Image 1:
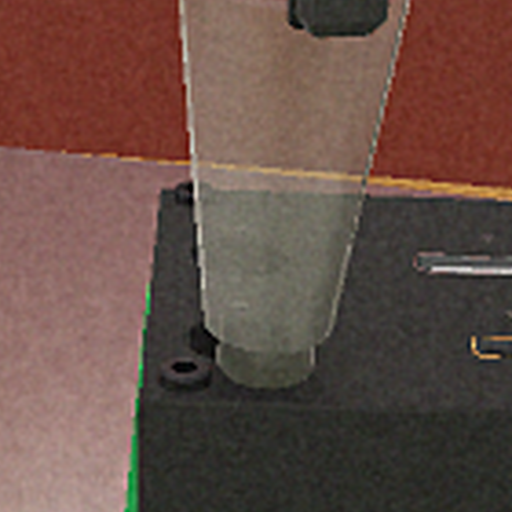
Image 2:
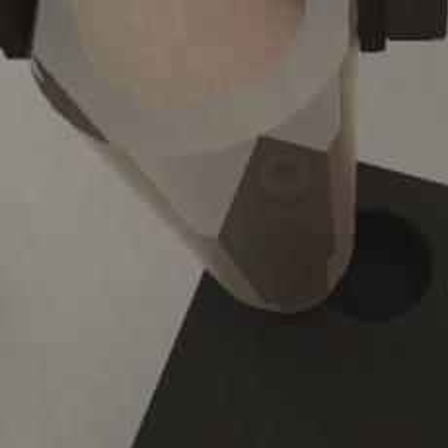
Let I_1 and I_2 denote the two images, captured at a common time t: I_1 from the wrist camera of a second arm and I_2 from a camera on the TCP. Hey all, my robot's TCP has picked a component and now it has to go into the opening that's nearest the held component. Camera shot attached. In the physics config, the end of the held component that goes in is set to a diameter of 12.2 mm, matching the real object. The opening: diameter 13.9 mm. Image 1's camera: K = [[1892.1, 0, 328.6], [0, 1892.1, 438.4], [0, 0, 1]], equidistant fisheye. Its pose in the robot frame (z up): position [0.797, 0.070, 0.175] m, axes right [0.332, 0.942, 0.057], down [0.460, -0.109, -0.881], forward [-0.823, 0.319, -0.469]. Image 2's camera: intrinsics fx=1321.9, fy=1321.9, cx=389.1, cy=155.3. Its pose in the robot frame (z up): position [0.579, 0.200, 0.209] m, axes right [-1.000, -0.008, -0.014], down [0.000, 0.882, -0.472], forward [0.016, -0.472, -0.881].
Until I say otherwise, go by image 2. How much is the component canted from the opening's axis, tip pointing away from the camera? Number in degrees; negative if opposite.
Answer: -1
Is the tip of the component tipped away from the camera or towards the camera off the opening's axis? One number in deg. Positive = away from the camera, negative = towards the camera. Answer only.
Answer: -1
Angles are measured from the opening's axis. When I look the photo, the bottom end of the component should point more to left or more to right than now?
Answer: left
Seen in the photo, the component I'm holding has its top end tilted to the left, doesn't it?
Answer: Yes
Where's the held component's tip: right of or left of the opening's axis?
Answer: Left
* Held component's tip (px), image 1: (265, 365)
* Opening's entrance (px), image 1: (239, 338)
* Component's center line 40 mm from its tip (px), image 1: (287, 70)
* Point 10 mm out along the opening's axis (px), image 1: (242, 268)
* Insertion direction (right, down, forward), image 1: [-0.06, 0.88, 0.47]
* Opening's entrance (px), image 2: (372, 263)
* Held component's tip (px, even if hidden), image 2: (290, 265)
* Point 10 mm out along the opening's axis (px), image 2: (370, 226)
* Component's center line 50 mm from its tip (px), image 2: (197, 20)
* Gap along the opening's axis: 1 mm
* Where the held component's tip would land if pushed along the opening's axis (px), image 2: (290, 267)
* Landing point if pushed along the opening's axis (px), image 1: (265, 369)
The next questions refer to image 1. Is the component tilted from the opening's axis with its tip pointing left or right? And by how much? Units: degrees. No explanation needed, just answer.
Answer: Left, 1°
